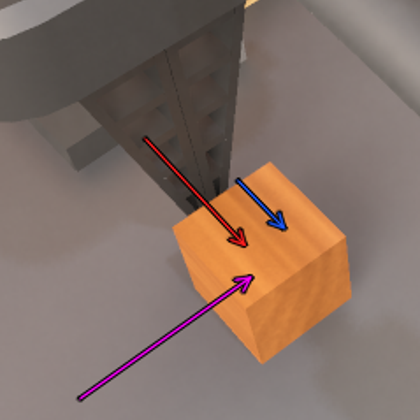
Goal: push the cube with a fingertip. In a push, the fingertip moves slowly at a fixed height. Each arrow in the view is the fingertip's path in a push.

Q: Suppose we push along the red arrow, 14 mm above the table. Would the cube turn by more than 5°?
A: No.
